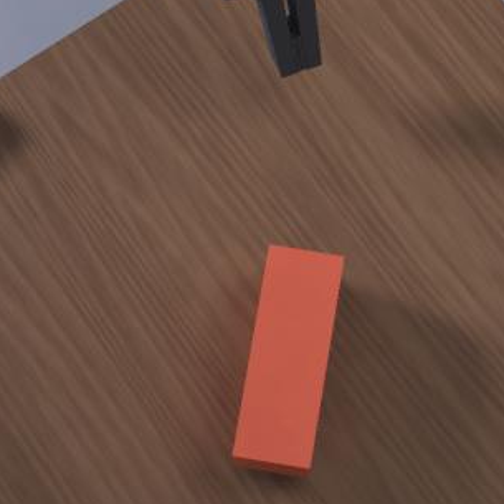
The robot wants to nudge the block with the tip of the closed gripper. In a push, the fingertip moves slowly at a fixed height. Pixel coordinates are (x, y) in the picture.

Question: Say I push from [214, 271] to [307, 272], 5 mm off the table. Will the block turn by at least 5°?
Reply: Yes.
